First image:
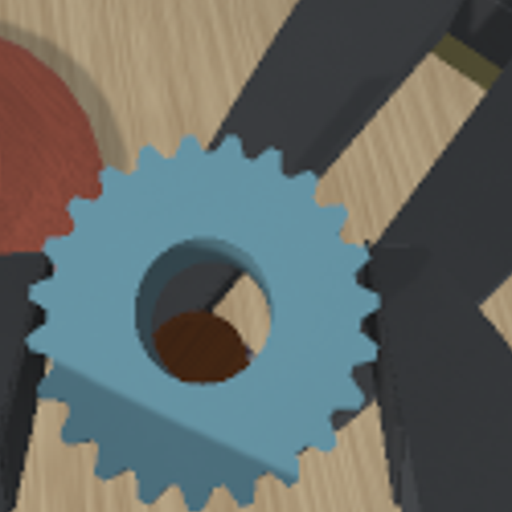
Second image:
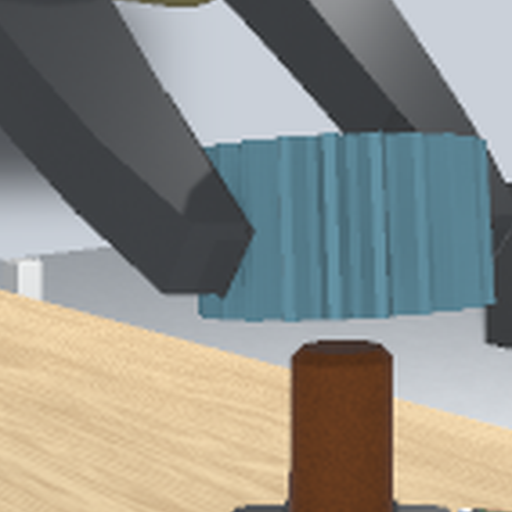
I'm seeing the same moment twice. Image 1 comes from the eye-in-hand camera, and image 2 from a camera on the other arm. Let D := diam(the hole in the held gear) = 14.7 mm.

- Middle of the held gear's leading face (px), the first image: [210, 323]
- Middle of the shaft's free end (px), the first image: [195, 366]
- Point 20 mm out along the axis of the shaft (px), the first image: [187, 345]
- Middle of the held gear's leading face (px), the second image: [348, 307]
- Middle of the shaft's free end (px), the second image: [341, 346]
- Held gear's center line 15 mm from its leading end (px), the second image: [343, 190]
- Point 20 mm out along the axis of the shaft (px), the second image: [341, 196]
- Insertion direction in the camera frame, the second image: [0.00, 1.00, -0.04]
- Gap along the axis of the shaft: 5.9 mm
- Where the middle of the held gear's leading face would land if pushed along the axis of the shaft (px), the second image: [348, 352]
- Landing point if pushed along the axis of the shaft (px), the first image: [212, 330]

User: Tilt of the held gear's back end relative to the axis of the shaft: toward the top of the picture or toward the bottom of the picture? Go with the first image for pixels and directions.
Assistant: Down

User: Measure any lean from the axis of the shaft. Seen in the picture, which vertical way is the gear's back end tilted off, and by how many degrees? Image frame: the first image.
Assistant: Down, 4°

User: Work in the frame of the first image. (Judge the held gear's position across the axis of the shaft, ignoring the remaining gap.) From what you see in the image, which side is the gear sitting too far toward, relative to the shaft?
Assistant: The right

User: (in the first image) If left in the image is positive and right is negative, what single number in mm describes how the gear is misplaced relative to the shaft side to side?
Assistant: -2.1 mm

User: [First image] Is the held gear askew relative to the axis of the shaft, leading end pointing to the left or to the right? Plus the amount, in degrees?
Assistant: 0 degrees

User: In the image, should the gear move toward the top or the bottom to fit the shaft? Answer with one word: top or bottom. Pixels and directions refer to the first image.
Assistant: bottom

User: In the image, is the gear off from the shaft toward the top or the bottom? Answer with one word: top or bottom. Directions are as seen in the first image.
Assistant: top
